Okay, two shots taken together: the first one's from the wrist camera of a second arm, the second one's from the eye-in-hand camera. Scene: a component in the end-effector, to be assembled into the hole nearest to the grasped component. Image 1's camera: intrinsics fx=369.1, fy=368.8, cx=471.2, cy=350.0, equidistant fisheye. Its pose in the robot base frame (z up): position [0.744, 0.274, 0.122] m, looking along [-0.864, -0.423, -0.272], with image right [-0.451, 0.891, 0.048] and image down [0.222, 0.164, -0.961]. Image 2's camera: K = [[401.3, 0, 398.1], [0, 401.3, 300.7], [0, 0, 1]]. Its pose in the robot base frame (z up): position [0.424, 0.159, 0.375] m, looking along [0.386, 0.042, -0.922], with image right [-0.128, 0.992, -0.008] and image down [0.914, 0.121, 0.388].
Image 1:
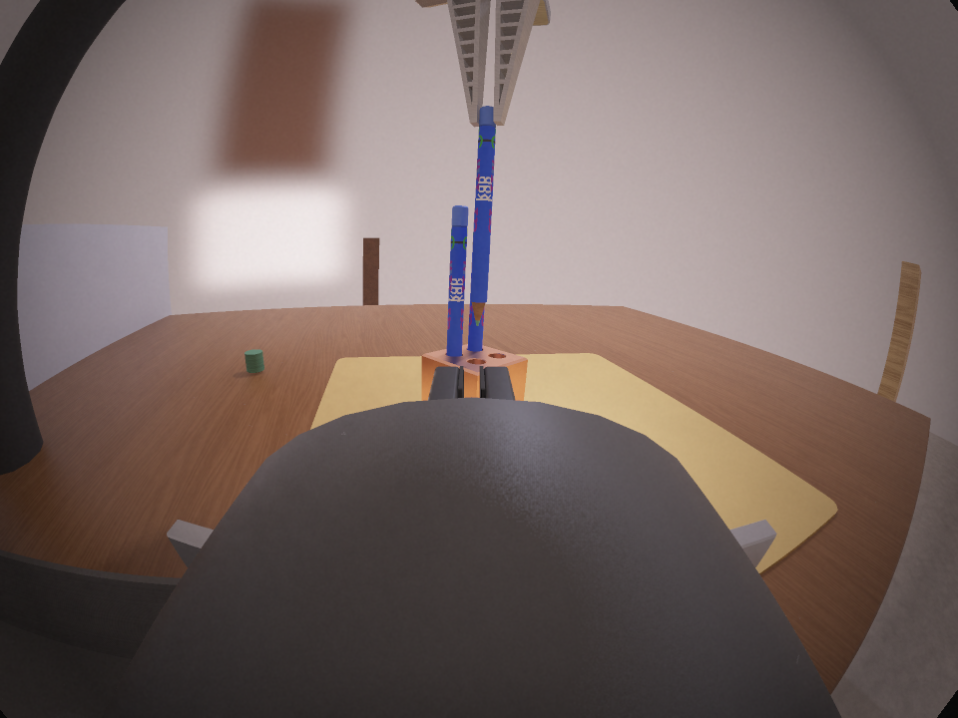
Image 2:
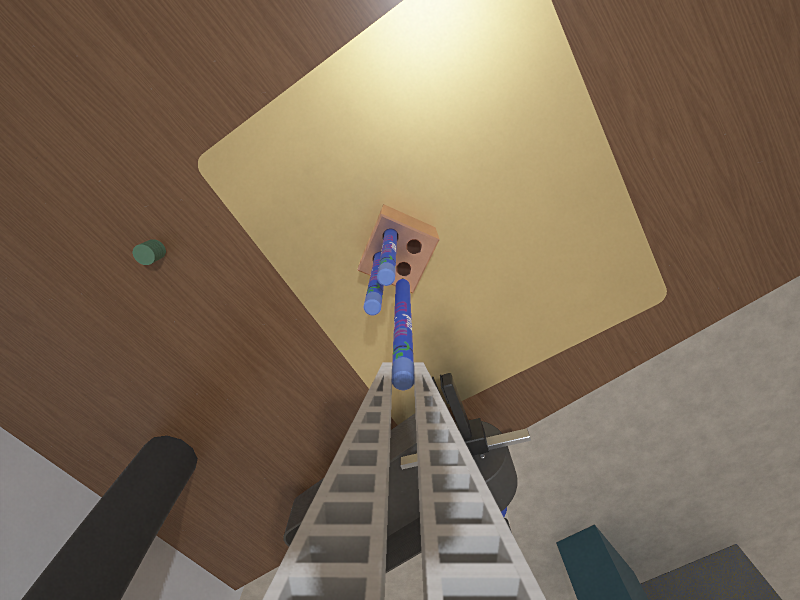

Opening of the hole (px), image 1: (476, 361)
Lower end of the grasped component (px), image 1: (477, 326)
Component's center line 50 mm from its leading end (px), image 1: (481, 249)
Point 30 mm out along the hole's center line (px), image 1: (479, 317)
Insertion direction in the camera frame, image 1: [-0.05, 0.96, 0.27]
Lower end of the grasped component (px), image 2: (402, 278)
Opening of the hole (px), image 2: (403, 269)
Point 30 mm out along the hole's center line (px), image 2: (403, 281)
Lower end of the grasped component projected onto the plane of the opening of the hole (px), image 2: (402, 269)
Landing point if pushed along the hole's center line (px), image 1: (475, 361)
